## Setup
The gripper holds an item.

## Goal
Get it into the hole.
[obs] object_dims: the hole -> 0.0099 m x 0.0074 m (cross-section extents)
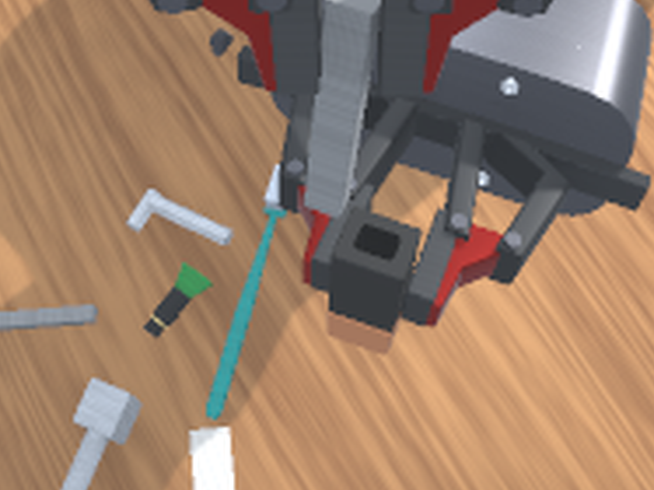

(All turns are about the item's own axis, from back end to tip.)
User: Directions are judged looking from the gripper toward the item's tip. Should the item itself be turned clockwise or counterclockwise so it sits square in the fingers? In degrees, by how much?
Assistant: 21° counterclockwise
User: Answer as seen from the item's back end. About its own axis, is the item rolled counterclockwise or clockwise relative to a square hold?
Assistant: clockwise
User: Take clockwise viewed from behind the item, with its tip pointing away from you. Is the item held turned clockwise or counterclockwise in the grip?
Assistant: clockwise
